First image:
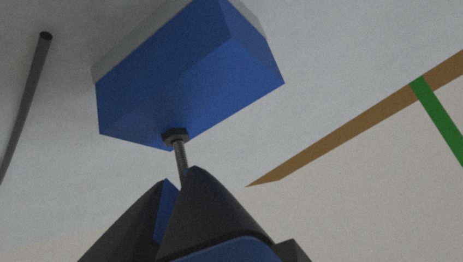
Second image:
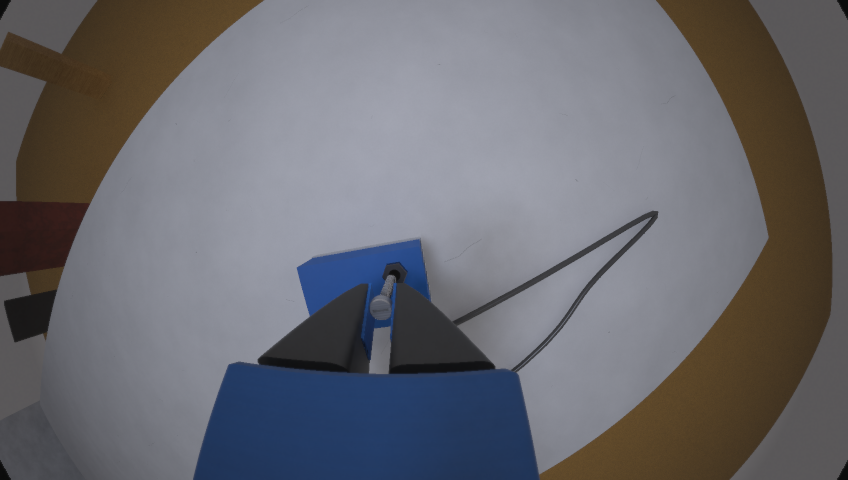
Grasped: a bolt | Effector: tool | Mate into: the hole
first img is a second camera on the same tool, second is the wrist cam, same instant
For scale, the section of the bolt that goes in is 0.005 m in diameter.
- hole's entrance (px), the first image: (176, 141)
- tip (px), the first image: (178, 143)
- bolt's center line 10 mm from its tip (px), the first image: (182, 162)
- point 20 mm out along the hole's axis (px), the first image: (185, 182)
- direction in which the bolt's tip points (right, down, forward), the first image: [-0.25, -0.81, 0.52]
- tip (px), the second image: (391, 279)
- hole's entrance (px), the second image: (394, 275)
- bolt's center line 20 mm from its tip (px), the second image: (385, 295)
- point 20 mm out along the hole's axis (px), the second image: (390, 287)
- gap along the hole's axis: 1.9 mm
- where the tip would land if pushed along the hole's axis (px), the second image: (391, 278)
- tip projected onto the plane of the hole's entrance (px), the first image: (177, 139)

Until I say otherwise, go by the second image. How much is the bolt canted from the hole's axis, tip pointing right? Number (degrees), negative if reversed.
0

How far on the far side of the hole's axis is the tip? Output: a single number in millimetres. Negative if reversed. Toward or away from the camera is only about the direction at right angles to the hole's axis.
2.0

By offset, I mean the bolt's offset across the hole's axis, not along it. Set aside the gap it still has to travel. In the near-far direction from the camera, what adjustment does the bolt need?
Move it nearer the camera.

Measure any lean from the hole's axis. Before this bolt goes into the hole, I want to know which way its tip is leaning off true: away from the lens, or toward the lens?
Toward the lens

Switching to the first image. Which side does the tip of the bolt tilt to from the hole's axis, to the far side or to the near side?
far side

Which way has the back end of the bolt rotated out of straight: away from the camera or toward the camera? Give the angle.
Toward the camera, 5°
